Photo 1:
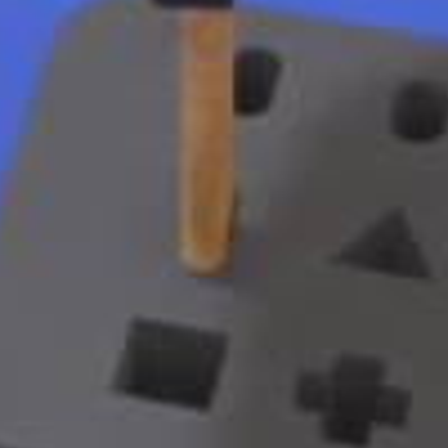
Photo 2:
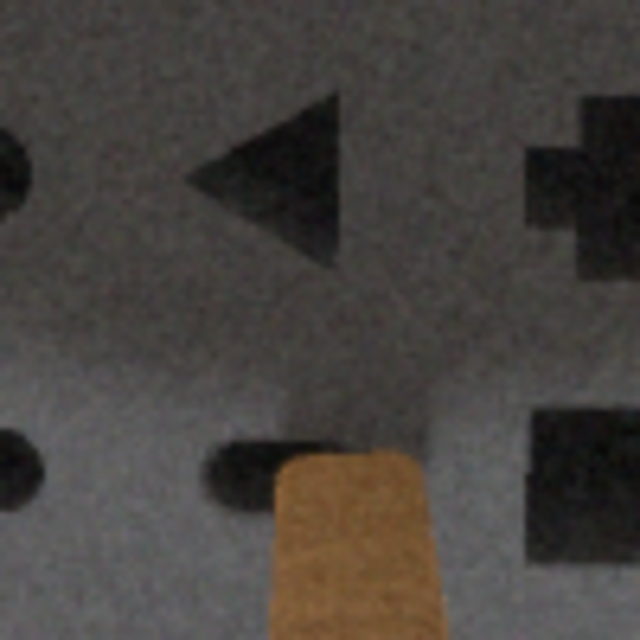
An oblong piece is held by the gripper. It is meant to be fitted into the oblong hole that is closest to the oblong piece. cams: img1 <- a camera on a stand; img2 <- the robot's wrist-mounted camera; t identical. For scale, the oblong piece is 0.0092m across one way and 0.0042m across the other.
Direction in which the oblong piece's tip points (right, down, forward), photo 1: [0.03, 0.59, 0.81]
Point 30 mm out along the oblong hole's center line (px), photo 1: (225, 15)
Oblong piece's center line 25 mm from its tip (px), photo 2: (357, 609)
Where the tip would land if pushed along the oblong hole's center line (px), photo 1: (205, 248)
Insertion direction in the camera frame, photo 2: [-0.04, -0.15, 0.99]
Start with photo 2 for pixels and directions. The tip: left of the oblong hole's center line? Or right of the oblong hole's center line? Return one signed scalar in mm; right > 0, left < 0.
4
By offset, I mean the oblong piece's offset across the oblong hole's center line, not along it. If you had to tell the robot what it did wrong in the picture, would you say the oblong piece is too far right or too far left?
I'd say it's too far right.
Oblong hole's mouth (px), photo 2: (281, 479)
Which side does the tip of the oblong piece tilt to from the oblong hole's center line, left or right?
Left
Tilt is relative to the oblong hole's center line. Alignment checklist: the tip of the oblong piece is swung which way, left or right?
left
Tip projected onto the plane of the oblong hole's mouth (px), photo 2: (352, 479)
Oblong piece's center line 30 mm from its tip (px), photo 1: (208, 45)
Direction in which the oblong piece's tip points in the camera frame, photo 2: [-0.10, -0.17, 0.98]
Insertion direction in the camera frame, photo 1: [-0.01, 0.63, 0.77]
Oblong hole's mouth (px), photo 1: (213, 216)
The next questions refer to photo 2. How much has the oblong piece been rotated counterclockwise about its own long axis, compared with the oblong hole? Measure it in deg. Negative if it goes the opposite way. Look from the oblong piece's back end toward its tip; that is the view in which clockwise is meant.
4
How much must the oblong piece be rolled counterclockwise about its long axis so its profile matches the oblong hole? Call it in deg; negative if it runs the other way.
-4
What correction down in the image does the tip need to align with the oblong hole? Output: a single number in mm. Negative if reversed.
0
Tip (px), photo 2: (350, 486)
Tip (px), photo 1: (206, 235)
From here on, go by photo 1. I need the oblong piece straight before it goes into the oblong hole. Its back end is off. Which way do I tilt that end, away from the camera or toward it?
Away from the camera.
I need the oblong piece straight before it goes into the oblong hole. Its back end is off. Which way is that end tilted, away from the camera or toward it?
Toward the camera.
